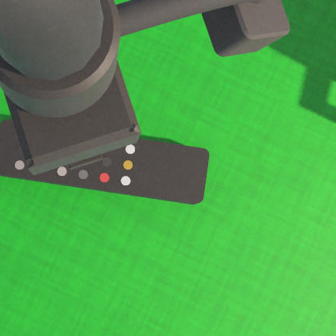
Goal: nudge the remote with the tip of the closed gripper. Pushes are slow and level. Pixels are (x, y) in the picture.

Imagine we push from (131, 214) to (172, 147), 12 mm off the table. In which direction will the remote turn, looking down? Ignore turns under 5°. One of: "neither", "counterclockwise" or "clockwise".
counterclockwise
